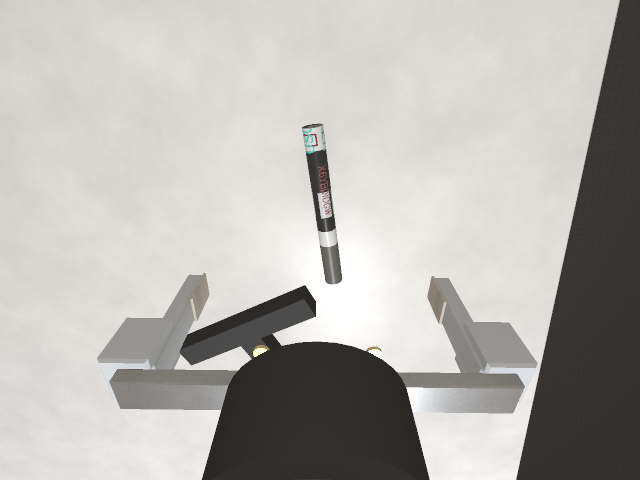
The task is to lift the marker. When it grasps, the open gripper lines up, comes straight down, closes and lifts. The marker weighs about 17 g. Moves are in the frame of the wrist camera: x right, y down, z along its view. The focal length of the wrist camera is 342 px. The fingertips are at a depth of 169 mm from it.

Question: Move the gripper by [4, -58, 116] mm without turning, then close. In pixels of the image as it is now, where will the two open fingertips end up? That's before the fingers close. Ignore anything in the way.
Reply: [257, 196] and [388, 198]

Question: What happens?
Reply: It's held firmly, and lifts cleanly.

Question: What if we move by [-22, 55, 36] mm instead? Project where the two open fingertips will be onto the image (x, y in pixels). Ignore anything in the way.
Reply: [190, 368] and [372, 370]

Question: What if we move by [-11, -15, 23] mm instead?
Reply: [202, 251] and [396, 253]

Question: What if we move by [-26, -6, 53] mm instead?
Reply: [194, 263] and [362, 265]

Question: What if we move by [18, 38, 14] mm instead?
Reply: [249, 352] and [454, 355]

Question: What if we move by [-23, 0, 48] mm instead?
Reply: [196, 274] and [368, 276]

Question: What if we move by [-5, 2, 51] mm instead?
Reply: [225, 277] and [395, 279]
